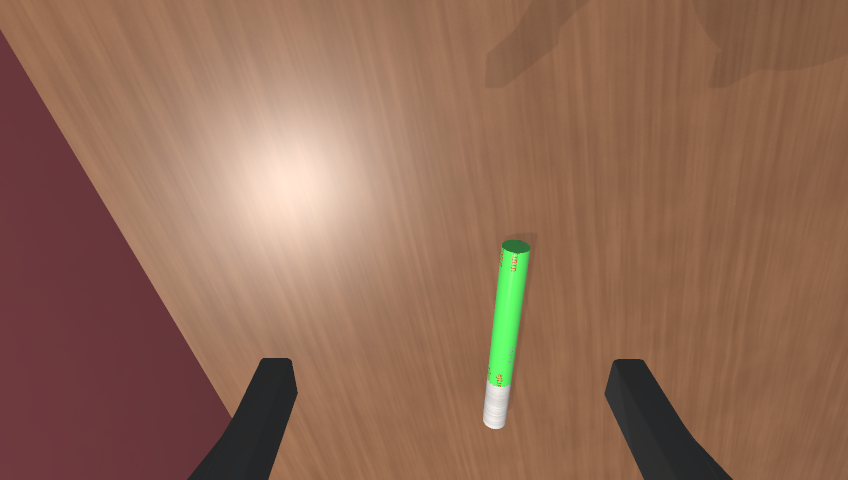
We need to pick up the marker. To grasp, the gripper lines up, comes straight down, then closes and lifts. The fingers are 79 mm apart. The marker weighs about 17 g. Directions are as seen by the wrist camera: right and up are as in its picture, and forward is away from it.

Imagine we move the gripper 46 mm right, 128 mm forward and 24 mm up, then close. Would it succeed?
No
